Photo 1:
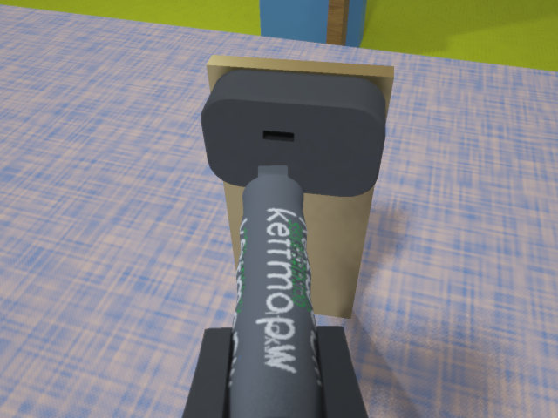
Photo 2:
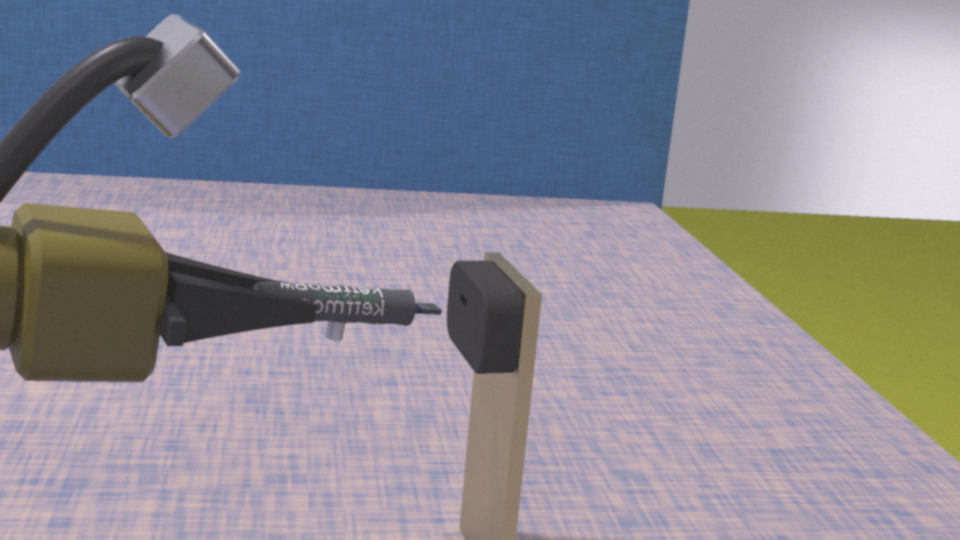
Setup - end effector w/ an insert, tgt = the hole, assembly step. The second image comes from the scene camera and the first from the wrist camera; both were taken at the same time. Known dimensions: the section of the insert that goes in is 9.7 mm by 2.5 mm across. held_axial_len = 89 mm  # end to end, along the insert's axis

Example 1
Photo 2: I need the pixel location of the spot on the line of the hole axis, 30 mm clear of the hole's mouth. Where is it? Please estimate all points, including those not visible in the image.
x=402, y=301
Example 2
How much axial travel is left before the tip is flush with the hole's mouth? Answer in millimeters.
12.5 mm
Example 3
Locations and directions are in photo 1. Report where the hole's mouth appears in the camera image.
x=278, y=136
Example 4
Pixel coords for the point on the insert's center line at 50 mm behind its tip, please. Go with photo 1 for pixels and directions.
x=273, y=279
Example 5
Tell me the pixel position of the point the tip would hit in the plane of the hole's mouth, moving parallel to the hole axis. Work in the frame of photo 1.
x=278, y=145
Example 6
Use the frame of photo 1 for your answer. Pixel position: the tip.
x=272, y=168
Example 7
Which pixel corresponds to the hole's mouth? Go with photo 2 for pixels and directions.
x=463, y=300
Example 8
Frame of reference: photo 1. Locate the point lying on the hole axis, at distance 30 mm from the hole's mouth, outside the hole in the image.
x=262, y=195
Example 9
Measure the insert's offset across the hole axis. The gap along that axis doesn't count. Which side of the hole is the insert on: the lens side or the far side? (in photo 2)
the far side
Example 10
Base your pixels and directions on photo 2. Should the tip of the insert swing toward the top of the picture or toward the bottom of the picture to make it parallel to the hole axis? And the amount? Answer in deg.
up, 3.3 degrees
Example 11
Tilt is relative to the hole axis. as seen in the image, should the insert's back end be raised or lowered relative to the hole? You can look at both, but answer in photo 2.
it should be lowered.
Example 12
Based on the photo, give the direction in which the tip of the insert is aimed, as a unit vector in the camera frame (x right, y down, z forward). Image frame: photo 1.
[-0.02, -0.62, 0.78]
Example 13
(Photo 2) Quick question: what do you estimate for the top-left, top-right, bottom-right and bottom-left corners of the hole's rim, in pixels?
x=460, y=292, x=466, y=300, x=466, y=308, x=460, y=300
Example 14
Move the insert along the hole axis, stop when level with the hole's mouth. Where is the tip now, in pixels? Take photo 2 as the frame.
x=462, y=308
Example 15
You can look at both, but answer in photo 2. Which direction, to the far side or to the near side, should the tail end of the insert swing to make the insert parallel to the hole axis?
far side
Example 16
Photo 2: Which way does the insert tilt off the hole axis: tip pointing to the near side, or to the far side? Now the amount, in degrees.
far side, 12.1 degrees
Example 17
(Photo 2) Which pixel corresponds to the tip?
x=437, y=309
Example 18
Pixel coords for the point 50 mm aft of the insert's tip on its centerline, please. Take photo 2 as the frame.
x=339, y=304
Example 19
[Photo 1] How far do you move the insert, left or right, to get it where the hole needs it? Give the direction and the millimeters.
1.1 mm left
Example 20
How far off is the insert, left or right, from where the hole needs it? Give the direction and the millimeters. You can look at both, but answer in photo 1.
1.1 mm right
